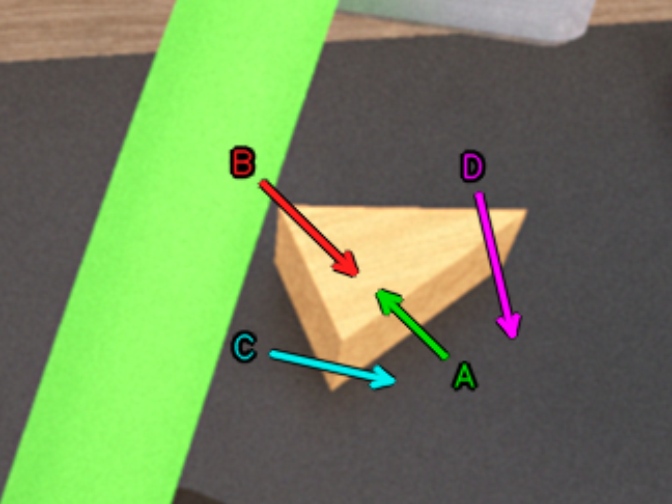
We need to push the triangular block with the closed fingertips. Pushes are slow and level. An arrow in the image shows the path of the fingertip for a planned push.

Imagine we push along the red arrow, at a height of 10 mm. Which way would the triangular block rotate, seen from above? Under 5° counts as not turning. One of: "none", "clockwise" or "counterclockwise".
counterclockwise
